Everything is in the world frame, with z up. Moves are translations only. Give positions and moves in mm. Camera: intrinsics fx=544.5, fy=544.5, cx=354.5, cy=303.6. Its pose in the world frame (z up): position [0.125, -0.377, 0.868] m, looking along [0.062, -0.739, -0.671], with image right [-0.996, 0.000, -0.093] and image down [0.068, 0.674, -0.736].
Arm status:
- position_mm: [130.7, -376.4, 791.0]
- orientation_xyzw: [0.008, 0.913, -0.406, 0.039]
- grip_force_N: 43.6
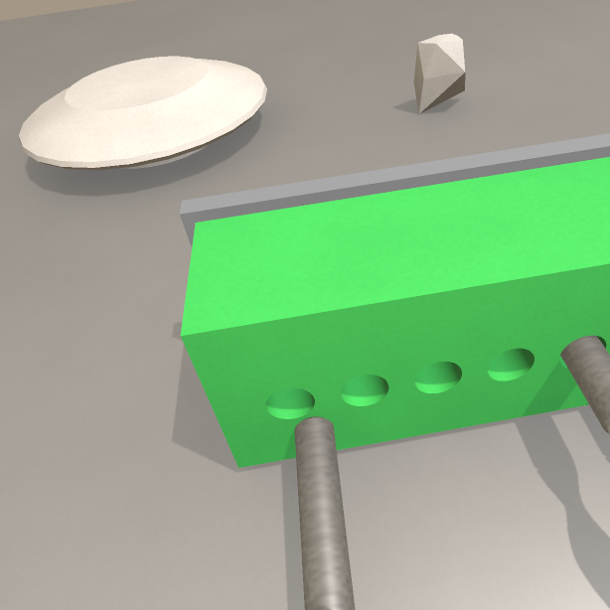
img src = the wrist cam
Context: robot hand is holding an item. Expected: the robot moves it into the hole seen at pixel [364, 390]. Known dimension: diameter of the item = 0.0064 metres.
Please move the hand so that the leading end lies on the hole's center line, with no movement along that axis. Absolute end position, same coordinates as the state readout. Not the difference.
[121.8, -377.7, 797.2]

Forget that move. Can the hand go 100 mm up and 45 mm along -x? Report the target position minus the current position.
[-45.0, 0.0, 100.0]
